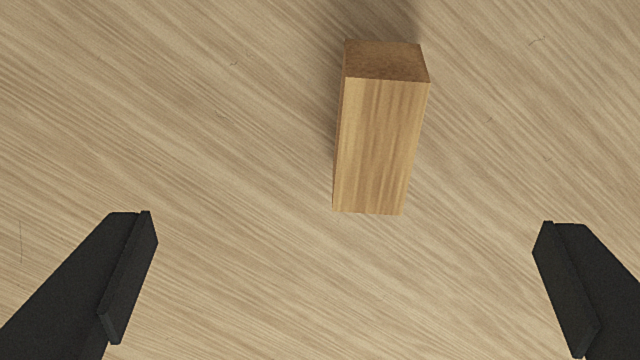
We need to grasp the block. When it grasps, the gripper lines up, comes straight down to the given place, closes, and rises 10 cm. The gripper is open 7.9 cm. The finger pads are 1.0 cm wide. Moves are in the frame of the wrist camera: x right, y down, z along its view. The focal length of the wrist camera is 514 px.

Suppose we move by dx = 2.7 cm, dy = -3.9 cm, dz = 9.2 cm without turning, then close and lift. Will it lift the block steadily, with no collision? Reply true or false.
true

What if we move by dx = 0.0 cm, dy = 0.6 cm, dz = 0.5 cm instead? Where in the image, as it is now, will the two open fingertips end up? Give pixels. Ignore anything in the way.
(162, 251) and (526, 260)

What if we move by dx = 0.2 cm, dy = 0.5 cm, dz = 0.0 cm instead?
(163, 249) and (544, 259)

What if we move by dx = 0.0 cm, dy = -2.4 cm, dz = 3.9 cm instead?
(199, 128) and (477, 134)

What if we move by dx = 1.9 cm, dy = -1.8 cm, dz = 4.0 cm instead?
(266, 152) and (544, 158)
